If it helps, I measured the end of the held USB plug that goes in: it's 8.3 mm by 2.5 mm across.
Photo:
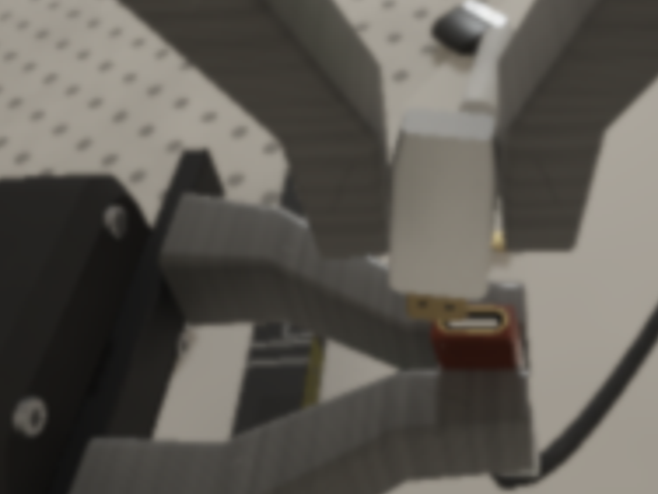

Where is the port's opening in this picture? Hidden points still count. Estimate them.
(472, 319)
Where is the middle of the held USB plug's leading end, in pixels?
(436, 314)
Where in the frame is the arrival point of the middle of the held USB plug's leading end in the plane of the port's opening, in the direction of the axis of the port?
(440, 332)
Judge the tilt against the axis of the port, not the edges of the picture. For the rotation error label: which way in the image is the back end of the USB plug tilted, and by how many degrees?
Right, 12°
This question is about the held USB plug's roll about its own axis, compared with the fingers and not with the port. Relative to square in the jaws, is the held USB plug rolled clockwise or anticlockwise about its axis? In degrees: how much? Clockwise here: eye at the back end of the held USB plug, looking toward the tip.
clockwise, 6°
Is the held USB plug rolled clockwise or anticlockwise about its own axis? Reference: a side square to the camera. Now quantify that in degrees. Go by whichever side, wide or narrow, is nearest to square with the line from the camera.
clockwise, 2°
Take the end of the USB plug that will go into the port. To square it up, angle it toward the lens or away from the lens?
Away from the lens
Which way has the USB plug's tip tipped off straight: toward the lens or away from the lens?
Toward the lens, by 2°.
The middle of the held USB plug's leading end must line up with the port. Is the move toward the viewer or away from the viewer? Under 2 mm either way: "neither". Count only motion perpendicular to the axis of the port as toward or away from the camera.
neither
